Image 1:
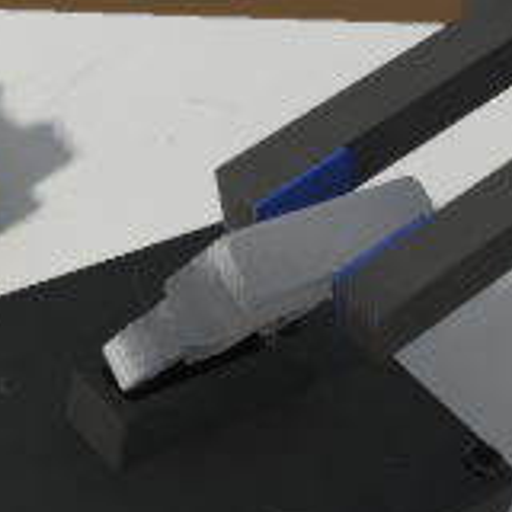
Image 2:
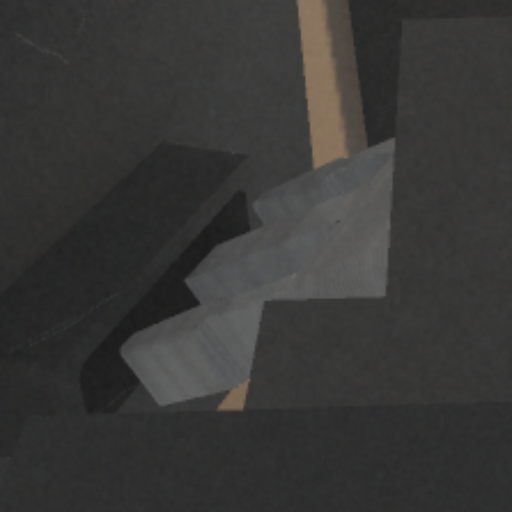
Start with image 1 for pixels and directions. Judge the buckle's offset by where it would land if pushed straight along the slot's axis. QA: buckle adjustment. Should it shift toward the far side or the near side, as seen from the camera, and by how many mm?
Far side, 2 mm

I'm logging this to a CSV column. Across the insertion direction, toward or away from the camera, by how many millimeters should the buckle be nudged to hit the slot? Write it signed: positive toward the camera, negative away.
-2

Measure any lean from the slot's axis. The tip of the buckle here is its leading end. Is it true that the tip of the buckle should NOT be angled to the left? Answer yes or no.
yes

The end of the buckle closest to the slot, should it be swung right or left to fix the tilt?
It should be swung right.

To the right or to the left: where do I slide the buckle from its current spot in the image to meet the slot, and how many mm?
To the right, 2 mm

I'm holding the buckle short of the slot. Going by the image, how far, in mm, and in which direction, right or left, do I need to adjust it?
2 mm, right

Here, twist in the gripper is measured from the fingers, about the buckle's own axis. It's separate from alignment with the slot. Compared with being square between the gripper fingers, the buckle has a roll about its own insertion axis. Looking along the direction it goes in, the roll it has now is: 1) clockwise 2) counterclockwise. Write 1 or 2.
2

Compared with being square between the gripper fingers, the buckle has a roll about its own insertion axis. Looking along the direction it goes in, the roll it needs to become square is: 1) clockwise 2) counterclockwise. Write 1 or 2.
1

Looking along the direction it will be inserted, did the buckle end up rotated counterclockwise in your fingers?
Yes

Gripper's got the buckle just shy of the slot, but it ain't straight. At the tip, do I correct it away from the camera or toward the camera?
Toward

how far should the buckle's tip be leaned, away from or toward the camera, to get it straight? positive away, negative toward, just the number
-22°
